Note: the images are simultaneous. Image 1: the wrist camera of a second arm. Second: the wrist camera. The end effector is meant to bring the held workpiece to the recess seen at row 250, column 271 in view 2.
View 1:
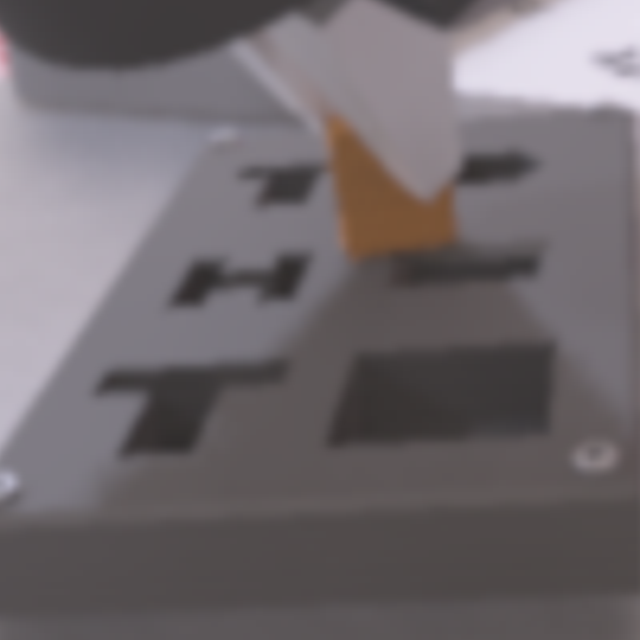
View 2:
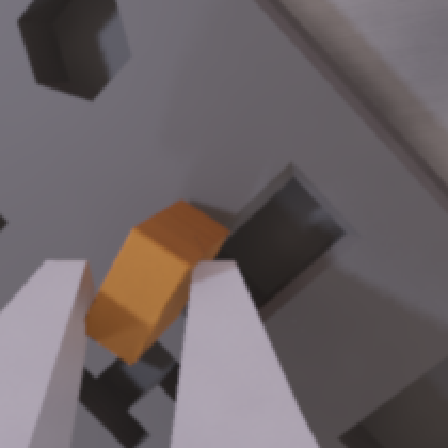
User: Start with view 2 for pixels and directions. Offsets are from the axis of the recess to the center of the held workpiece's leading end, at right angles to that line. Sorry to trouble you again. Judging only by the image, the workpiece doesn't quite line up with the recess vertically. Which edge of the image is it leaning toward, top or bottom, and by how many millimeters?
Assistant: Bottom, 2.1 mm
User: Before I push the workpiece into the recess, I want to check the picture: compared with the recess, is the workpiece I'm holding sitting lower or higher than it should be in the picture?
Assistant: lower
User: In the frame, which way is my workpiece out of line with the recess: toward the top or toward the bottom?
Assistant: bottom
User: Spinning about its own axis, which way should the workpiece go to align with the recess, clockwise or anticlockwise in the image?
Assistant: It should go clockwise.
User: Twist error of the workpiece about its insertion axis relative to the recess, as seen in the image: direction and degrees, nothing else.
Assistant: counterclockwise 14°
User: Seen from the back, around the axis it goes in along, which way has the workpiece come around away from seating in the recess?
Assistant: Counterclockwise
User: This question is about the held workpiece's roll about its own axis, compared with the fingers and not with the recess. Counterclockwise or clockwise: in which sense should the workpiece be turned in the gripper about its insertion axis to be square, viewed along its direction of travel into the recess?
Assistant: Counterclockwise
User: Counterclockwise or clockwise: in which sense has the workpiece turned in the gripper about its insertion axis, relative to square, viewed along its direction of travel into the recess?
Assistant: Clockwise
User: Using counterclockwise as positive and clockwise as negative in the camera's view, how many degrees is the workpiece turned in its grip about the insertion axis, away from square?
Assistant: -31°
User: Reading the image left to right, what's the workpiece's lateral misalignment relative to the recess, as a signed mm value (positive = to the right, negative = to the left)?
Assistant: -15.1 mm
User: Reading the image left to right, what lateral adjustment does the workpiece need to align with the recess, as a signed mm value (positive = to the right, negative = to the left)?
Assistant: +15.1 mm
